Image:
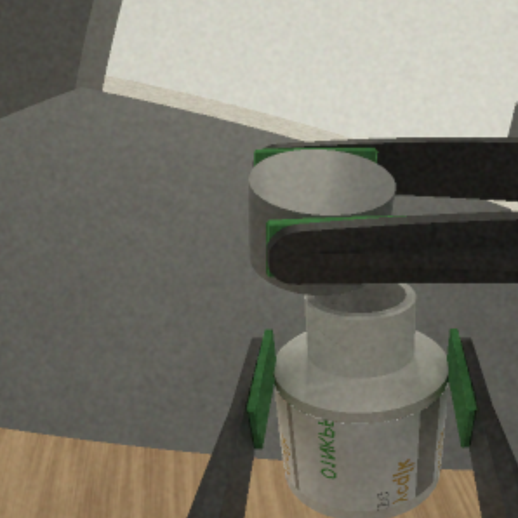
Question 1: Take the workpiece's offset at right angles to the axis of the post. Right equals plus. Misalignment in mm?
-10.1 mm
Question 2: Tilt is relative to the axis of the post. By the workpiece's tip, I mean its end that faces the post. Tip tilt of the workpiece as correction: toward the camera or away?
As correction, the tip should be tilted 14° toward the camera.
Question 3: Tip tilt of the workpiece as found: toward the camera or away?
As found, the tip is tilted 14° away from the camera.
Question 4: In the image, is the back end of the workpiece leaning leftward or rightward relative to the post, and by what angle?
Rightward, 6°
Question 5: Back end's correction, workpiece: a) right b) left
b
